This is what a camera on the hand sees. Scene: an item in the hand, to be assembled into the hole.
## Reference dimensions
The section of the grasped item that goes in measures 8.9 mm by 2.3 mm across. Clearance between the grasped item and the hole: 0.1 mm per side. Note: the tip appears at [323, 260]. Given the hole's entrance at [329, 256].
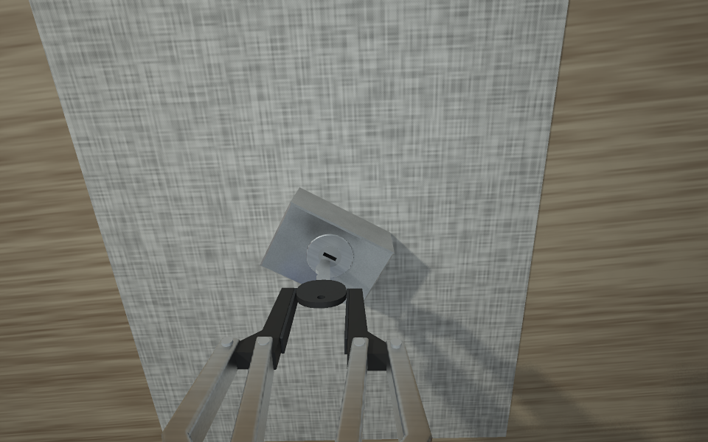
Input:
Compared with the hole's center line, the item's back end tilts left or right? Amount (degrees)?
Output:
right, 4°
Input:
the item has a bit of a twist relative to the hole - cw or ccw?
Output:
ccw
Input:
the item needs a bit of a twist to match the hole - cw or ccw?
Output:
cw
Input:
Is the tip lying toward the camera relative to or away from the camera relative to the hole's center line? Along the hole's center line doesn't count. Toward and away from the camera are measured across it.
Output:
away
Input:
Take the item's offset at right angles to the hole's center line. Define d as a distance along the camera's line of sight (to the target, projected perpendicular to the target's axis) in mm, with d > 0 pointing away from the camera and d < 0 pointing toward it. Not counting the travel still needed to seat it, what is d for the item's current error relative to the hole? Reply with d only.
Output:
3.8
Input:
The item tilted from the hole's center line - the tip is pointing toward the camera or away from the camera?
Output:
away
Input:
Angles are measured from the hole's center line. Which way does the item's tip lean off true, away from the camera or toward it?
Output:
Away
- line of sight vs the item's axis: 22°
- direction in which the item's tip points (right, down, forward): [-0.07, -0.27, 0.96]
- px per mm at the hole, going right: 1.6
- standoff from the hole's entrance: 0.3 mm
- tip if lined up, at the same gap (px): [329, 256]
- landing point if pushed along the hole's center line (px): [323, 260]
